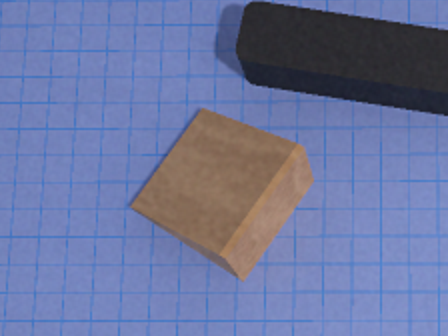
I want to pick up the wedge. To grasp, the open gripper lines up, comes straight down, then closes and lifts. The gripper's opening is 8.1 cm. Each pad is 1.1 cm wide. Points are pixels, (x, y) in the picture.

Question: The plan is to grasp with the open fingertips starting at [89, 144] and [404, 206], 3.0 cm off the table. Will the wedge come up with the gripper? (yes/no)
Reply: no
